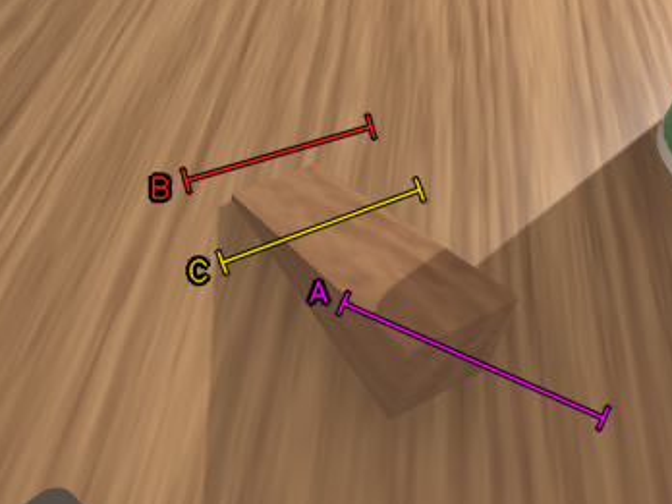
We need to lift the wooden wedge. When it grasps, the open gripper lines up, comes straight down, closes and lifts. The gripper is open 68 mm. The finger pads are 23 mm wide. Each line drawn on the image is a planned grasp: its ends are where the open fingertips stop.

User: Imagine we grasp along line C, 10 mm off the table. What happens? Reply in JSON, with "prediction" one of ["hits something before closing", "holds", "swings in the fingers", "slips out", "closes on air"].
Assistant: {"prediction": "holds"}
